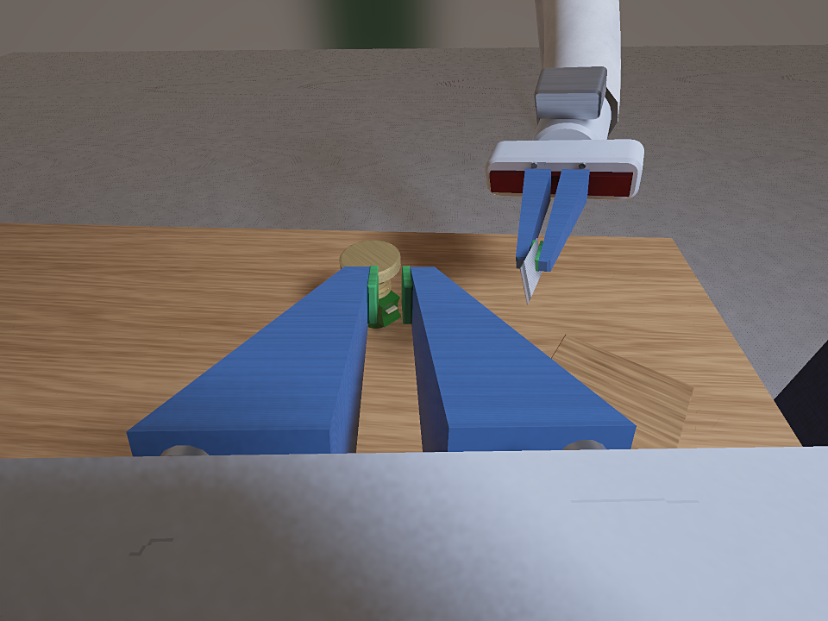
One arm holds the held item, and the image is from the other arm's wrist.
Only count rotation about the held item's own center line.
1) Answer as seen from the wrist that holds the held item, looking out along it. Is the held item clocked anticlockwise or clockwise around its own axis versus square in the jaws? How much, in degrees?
12.9° clockwise
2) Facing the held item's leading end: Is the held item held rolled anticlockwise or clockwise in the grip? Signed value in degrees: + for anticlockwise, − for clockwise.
+12.9
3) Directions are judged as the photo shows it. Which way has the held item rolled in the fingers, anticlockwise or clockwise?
Anticlockwise
